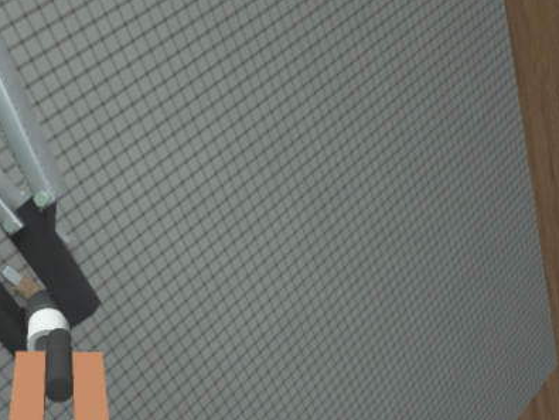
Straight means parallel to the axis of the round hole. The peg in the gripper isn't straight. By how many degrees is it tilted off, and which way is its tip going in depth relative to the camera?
12°, tip away from the camera
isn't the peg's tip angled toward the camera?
no
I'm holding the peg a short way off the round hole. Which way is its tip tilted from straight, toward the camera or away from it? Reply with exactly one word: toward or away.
away
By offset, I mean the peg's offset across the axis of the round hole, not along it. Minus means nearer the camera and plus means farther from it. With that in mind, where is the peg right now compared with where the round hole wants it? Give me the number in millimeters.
-7 mm
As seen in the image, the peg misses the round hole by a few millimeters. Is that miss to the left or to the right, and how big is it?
To the right, 4 mm
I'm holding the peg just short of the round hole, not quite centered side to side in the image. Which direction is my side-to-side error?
Rightward.
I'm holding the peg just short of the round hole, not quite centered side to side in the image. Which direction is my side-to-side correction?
Leftward.
